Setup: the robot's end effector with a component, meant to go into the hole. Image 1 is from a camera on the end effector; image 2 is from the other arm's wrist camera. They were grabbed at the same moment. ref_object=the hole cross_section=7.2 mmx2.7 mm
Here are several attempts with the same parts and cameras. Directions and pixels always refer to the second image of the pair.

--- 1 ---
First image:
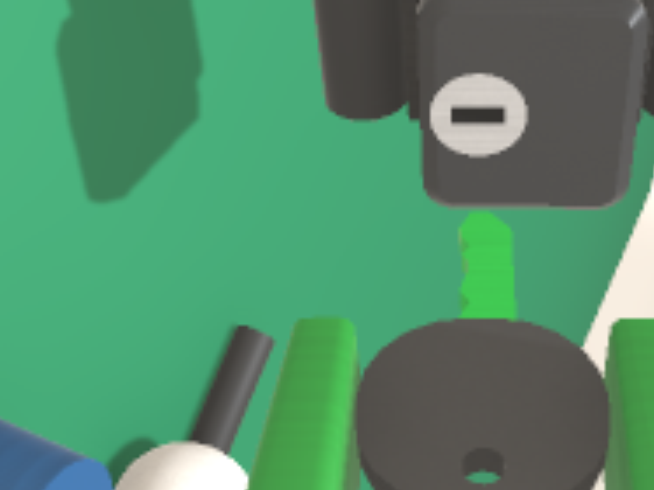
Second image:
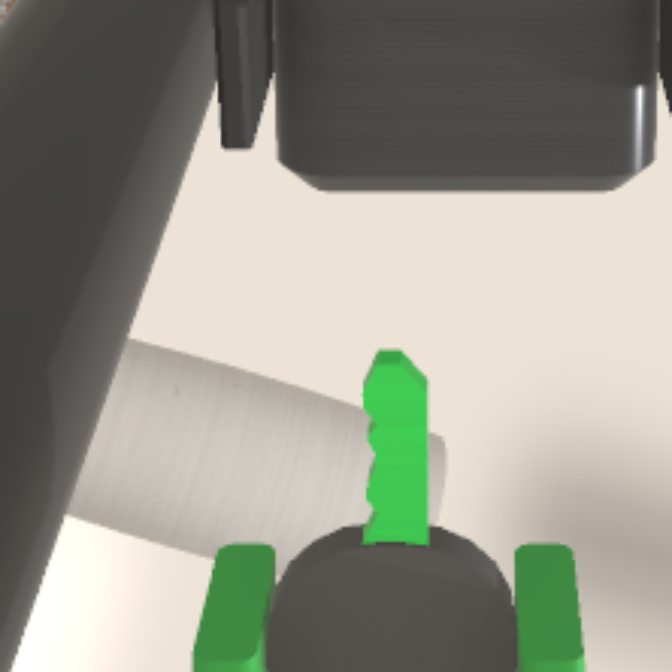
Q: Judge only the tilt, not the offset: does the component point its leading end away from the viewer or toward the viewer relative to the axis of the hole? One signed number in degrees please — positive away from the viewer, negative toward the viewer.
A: 0
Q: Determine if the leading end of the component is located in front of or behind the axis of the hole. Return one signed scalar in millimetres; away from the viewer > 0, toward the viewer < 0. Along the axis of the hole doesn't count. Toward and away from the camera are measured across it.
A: 0.0
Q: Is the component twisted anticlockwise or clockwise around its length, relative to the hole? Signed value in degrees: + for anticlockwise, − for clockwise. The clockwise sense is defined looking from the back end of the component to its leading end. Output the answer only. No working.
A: 0
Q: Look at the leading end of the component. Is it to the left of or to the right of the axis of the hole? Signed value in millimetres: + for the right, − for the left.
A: 0.0
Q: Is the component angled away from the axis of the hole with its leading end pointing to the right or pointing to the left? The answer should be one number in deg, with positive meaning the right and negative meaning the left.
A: 0
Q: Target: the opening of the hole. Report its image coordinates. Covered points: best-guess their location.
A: (386, 116)
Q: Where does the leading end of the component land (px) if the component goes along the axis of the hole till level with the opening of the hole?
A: (386, 116)

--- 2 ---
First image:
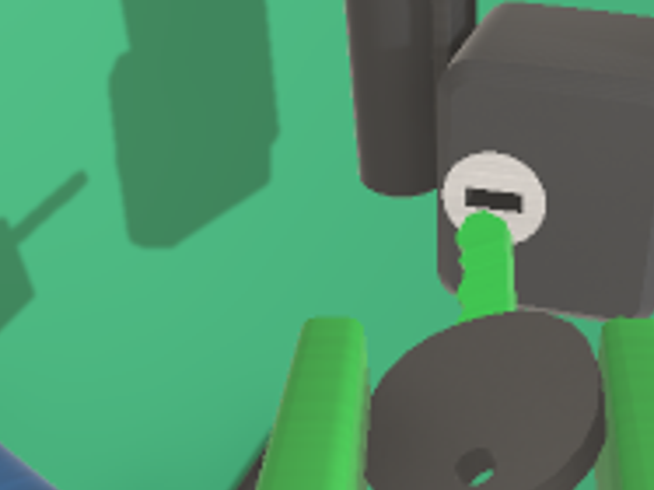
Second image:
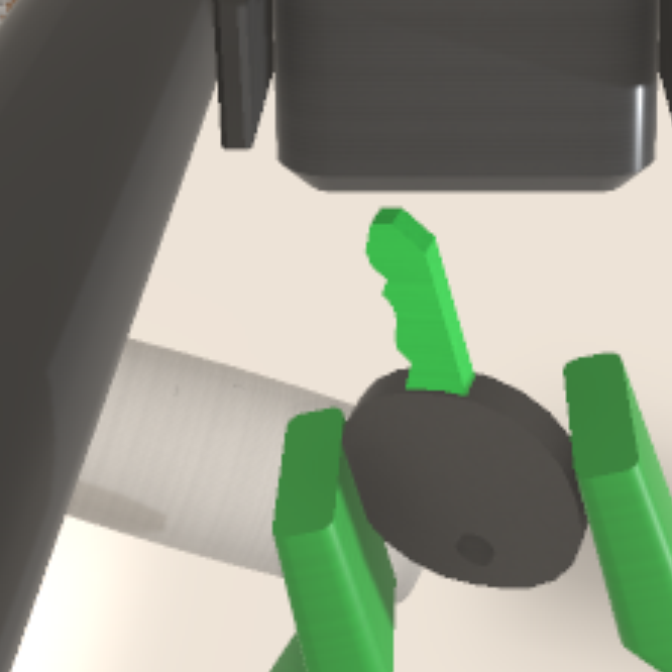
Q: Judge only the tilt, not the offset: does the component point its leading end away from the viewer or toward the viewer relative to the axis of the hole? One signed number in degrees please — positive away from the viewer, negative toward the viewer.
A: -7
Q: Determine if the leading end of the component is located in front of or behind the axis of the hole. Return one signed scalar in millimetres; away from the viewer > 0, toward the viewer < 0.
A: -1.7
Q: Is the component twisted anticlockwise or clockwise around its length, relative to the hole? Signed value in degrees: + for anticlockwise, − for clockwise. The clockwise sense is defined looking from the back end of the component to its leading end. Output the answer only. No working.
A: +22
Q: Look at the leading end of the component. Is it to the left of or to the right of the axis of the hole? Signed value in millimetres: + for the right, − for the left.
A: -0.1
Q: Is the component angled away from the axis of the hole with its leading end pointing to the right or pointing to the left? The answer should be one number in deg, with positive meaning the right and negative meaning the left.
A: -14
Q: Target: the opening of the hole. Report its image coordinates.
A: (386, 116)
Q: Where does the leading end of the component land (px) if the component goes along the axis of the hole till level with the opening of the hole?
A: (385, 124)

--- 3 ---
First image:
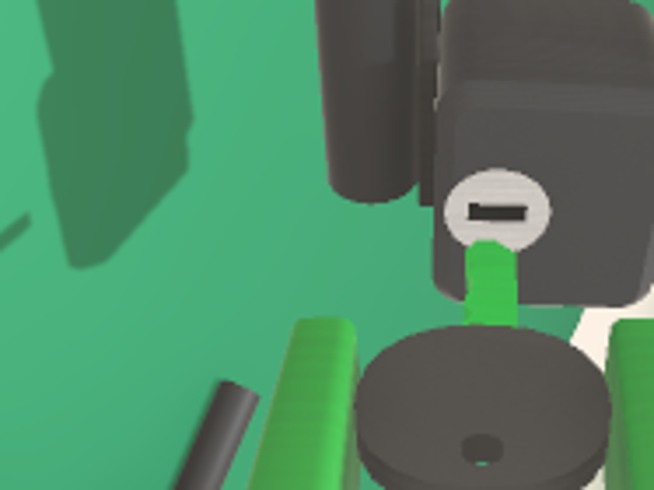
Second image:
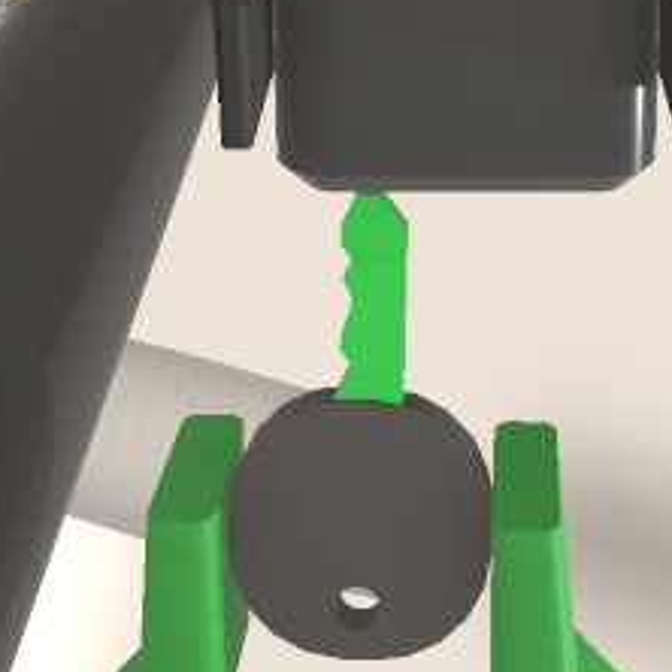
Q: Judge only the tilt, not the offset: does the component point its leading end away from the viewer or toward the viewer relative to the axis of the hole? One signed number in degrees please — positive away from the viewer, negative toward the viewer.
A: +9
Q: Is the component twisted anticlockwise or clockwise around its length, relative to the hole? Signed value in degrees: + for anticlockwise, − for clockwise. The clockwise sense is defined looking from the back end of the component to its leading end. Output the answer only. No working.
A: +2
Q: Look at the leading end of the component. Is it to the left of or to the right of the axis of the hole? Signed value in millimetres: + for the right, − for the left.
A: -1.6
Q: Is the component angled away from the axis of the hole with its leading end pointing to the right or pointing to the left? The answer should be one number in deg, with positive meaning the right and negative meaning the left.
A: +2
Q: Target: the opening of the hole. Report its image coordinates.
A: (386, 116)
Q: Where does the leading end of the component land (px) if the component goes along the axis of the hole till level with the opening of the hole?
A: (368, 116)
